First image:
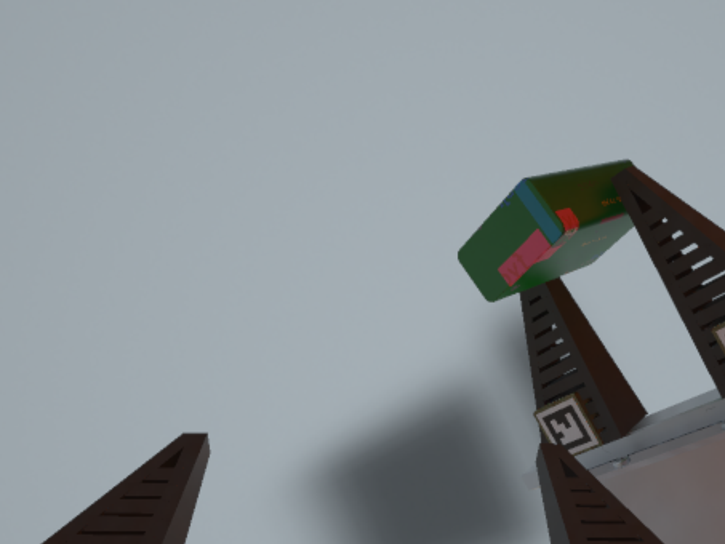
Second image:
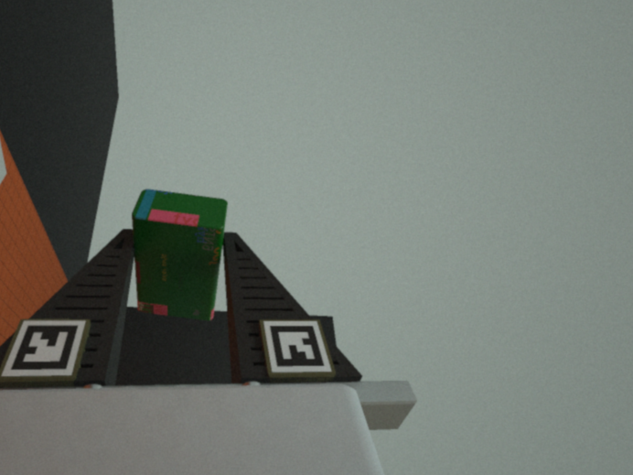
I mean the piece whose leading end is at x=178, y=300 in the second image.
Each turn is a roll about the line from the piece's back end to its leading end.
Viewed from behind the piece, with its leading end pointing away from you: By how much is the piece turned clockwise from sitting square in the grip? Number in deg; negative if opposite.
9

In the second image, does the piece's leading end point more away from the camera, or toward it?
away

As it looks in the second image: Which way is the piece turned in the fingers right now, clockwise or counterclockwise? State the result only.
clockwise

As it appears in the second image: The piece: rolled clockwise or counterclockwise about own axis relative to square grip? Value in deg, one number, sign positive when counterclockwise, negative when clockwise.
-9
